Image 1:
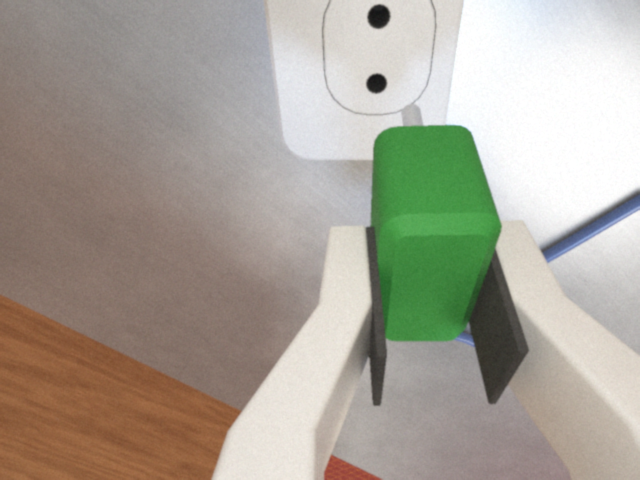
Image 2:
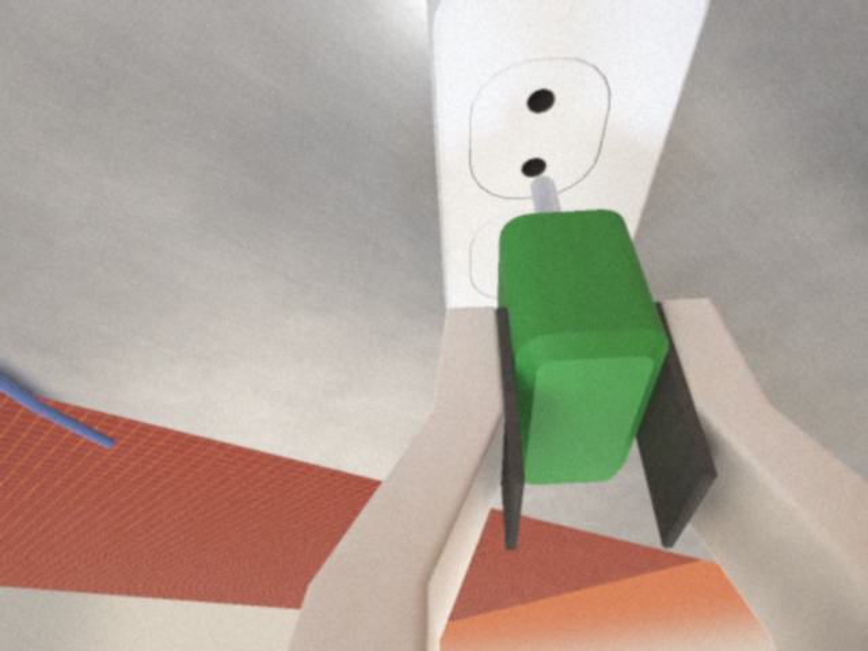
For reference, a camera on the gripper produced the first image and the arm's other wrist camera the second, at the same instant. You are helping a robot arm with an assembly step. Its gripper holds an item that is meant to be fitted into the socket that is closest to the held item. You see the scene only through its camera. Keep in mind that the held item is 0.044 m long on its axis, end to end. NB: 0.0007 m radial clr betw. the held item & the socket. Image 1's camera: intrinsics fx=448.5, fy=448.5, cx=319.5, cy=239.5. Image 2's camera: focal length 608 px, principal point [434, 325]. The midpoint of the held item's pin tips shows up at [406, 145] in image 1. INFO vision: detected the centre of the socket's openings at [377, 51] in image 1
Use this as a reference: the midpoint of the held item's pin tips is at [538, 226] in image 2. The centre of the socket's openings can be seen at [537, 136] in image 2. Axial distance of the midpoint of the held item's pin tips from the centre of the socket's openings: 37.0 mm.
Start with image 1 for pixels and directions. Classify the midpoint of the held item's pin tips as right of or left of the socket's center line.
right
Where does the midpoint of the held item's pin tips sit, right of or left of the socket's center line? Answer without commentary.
right
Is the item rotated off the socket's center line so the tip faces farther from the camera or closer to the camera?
closer
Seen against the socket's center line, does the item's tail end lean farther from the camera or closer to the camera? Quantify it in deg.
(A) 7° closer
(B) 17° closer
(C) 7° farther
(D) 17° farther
C
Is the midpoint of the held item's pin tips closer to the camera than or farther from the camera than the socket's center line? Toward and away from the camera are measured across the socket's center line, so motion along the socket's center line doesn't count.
farther
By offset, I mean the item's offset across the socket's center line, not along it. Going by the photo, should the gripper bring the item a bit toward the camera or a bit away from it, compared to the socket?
A bit toward the camera, 10 mm.
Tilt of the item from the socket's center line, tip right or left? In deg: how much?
left, 1°
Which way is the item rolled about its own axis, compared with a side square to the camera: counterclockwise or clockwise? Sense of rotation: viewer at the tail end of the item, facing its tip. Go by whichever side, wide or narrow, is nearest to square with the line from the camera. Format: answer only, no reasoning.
clockwise
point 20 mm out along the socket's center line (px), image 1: [378, 79]
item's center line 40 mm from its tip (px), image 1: [427, 278]
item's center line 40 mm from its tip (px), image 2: [575, 406]
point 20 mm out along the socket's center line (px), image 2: [552, 196]
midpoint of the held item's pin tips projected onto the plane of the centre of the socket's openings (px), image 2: [510, 104]
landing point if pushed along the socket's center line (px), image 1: [399, 82]
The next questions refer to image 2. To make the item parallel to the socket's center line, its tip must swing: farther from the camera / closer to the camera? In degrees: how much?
closer, 7°
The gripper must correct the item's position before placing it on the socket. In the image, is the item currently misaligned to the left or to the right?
To the left
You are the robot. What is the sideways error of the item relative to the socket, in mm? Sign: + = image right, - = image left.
-4 mm
